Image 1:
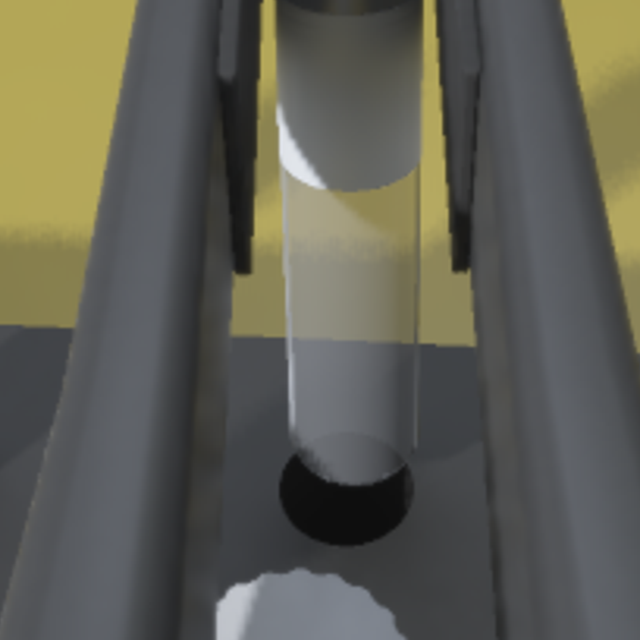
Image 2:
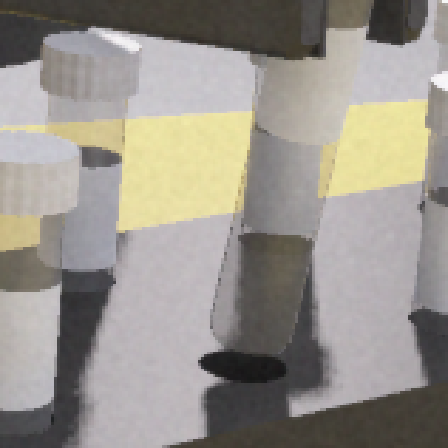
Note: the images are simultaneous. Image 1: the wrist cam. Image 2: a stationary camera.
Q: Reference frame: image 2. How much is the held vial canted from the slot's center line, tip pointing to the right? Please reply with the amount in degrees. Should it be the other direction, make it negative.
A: -7
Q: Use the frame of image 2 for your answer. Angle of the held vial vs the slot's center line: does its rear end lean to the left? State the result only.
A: no
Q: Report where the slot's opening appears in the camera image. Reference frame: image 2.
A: [243, 365]
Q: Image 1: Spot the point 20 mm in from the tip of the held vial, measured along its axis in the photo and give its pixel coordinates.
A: [351, 236]
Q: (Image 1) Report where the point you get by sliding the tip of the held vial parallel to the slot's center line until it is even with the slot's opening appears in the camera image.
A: [355, 476]
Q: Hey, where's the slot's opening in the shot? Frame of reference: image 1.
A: [346, 487]
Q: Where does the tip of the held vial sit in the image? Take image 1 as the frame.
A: [354, 442]
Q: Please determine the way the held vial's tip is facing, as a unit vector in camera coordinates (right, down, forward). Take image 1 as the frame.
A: [0.01, 0.88, 0.48]
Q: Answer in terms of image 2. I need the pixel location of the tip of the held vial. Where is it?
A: [248, 337]
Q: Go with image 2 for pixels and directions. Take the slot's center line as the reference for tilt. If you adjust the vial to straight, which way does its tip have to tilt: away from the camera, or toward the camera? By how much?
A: Toward the camera, 6 degrees
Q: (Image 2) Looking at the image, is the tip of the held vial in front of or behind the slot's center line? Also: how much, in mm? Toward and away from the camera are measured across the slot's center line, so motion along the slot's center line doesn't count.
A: 1.3 mm in front
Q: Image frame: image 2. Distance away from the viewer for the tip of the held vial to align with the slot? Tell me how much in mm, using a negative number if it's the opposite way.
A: 1.3
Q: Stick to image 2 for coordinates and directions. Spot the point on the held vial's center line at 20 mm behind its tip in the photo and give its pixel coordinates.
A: [284, 186]
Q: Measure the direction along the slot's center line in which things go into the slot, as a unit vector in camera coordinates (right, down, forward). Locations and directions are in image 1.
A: [0.01, 0.79, 0.62]
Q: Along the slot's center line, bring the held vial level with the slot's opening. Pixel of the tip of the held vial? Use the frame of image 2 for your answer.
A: [245, 369]
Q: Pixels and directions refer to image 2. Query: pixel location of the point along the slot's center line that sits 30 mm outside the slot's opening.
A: [267, 125]
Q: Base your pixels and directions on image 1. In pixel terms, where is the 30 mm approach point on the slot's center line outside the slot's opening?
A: [341, 221]
